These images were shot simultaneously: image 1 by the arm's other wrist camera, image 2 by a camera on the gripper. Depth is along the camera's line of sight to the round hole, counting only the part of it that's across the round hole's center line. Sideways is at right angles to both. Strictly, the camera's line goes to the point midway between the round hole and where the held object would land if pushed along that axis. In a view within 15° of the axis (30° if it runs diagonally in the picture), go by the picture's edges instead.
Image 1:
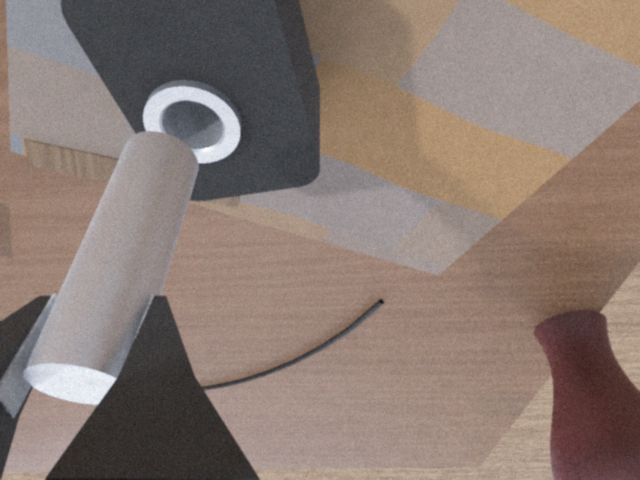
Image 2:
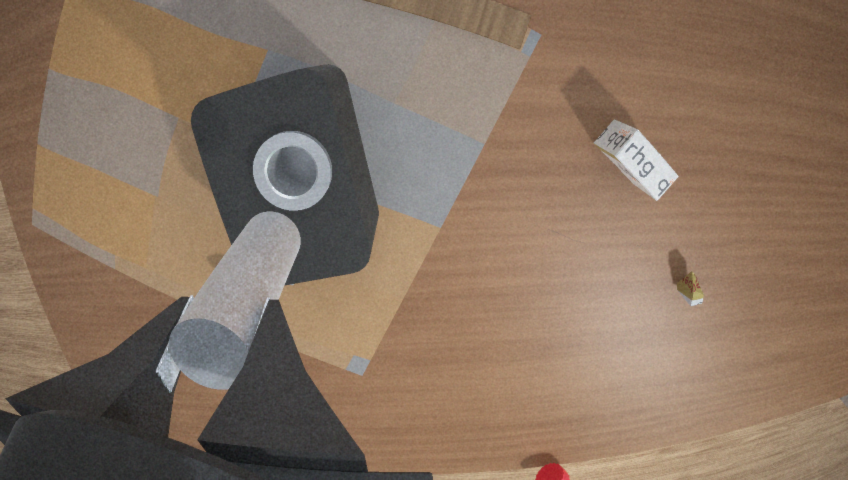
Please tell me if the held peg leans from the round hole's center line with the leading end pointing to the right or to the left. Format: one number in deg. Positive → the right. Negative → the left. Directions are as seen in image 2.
-3

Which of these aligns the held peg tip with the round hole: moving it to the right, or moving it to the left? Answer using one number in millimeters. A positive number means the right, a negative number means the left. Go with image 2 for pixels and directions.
-0.2

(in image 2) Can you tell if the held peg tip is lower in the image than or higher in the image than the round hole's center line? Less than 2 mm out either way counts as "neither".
lower
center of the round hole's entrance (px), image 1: (192, 127)
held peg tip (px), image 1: (162, 159)
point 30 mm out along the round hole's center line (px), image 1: (177, 186)
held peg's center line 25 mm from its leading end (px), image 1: (138, 223)
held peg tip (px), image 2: (272, 238)
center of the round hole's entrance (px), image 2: (290, 172)
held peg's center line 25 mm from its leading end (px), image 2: (254, 270)
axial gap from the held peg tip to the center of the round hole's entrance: 34.8 mm
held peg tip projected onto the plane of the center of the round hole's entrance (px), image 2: (294, 207)
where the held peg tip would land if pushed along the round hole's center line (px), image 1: (182, 90)

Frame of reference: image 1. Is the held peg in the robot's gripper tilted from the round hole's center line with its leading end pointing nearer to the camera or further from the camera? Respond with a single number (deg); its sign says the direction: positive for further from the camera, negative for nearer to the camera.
-1

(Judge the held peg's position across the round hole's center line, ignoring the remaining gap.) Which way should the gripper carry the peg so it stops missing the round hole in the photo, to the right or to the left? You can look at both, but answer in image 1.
It should carry it to the right.

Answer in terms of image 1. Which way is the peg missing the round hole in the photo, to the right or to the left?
It's missing it to the left.
